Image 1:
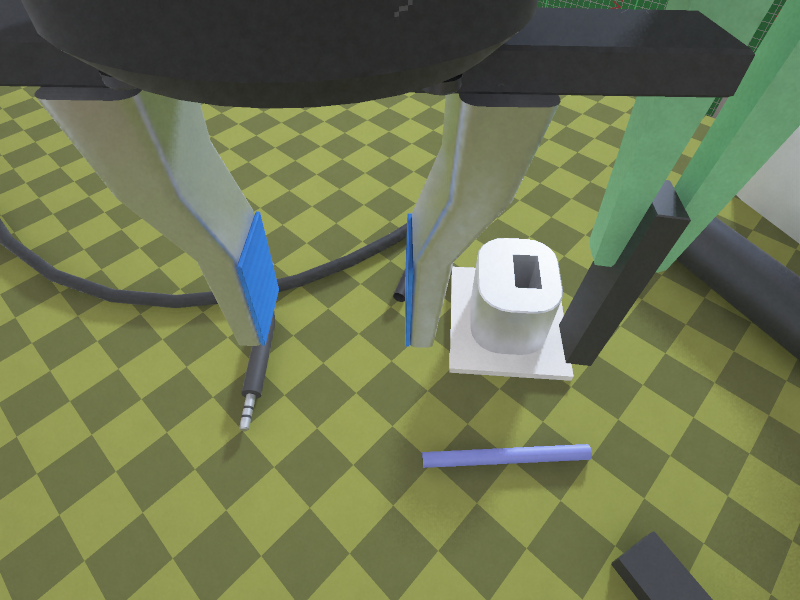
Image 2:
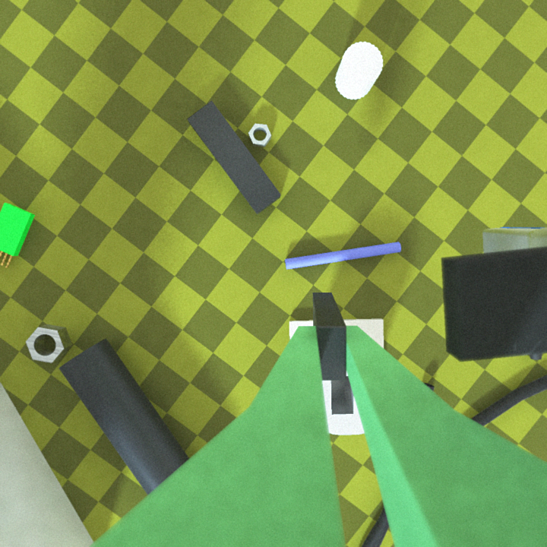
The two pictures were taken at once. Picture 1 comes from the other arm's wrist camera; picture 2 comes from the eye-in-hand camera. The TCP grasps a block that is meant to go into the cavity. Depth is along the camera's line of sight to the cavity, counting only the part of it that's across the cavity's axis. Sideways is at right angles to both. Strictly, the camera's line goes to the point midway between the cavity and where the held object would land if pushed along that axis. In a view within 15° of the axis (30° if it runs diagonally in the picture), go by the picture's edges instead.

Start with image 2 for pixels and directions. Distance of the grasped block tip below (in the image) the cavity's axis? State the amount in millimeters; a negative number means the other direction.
-38
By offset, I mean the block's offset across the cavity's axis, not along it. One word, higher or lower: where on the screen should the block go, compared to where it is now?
lower
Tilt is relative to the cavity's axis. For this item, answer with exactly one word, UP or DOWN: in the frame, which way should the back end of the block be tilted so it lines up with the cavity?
UP
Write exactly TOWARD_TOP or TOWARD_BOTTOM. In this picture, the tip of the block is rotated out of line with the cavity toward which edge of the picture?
TOWARD_TOP
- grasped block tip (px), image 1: (573, 345)
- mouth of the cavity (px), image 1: (526, 271)
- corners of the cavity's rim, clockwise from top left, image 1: (512, 254), (537, 255), (542, 289), (515, 287)
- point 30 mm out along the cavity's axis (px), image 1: (544, 209)
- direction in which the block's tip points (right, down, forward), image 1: [-0.09, 0.67, 0.74]
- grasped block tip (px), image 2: (322, 310)
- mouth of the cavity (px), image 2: (342, 395)
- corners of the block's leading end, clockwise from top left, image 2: (312, 292), (331, 292), (331, 328), (313, 328)
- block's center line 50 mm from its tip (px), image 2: (330, 347)
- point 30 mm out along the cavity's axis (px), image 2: (359, 425)
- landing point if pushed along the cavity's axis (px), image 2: (319, 307)
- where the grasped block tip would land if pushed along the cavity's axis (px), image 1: (566, 361)
